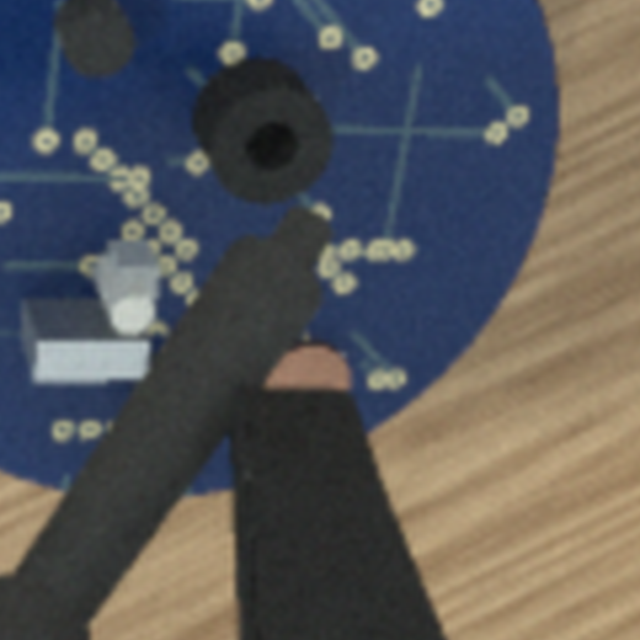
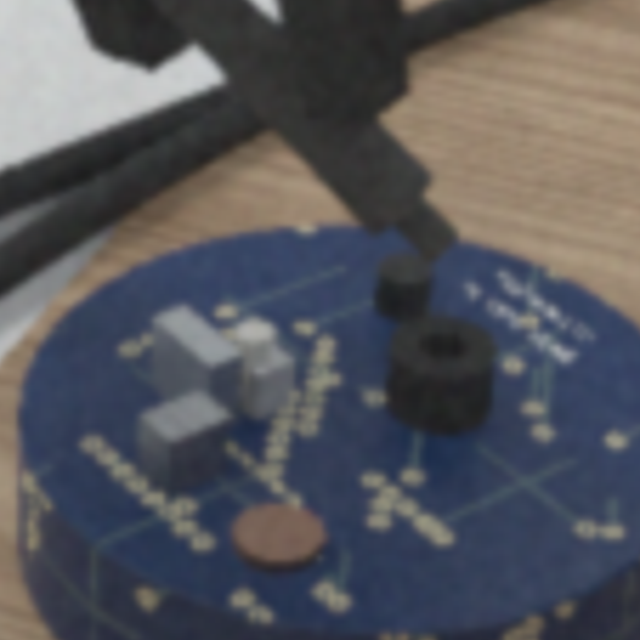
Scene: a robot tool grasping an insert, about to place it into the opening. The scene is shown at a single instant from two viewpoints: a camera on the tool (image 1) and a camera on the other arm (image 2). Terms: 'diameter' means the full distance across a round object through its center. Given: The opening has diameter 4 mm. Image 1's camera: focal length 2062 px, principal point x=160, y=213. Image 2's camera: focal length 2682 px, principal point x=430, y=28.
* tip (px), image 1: x=310, y=224
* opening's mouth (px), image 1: x=272, y=147
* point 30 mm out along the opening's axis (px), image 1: x=400, y=351
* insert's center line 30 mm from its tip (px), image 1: x=80, y=556
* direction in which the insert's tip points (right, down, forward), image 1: [0.51, -0.68, 0.53]
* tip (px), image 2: x=443, y=247
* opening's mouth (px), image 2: x=443, y=345
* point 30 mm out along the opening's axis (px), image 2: x=472, y=38
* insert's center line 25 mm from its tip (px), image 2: x=236, y=35
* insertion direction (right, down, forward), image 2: [-0.08, 0.88, 0.46]
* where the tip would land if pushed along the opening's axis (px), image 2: x=434, y=350
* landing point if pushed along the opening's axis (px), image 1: x=271, y=161
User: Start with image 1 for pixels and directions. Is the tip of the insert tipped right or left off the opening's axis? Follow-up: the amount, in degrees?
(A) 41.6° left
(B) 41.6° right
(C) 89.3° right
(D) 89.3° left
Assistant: B
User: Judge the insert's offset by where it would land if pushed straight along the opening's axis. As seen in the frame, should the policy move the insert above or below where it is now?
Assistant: Above
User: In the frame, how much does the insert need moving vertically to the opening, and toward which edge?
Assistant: 1.1 mm, toward the top edge
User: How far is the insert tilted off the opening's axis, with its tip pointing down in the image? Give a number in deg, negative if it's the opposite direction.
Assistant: -21.4
